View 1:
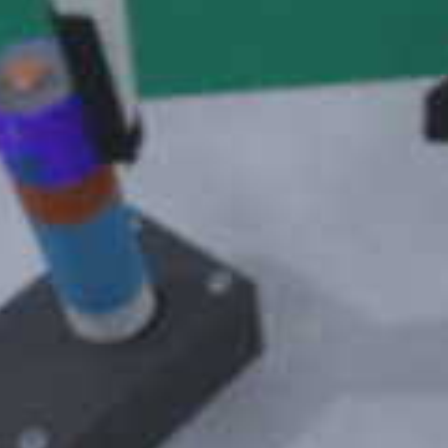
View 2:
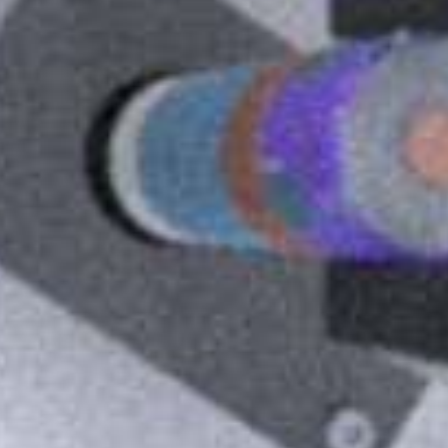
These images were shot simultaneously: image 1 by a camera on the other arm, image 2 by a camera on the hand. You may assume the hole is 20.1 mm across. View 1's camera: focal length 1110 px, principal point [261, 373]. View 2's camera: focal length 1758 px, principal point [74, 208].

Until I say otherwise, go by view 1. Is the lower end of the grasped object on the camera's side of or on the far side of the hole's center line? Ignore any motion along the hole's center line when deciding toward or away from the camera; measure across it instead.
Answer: Camera's side

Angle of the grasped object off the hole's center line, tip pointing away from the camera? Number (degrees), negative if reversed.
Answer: 6

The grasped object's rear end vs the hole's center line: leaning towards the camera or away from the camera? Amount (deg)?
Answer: 6 degrees towards

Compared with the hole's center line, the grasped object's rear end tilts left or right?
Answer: Left

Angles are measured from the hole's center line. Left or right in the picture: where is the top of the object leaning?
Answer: Left
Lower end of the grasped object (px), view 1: [112, 307]
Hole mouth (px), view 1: [116, 308]
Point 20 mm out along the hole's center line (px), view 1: [98, 242]
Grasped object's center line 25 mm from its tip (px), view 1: [84, 232]
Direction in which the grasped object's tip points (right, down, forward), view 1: [0.10, 0.52, 0.85]
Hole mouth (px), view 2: [168, 158]
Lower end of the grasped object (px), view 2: [187, 159]
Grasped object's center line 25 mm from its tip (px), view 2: [262, 155]
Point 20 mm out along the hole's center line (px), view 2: [203, 154]
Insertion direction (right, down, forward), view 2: [-0.13, -0.01, 0.99]
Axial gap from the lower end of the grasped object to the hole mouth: 2 mm
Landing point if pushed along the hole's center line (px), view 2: [183, 159]
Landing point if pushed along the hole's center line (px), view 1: [114, 314]

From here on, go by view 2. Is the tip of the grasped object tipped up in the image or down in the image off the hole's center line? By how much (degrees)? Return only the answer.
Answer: 0 degrees
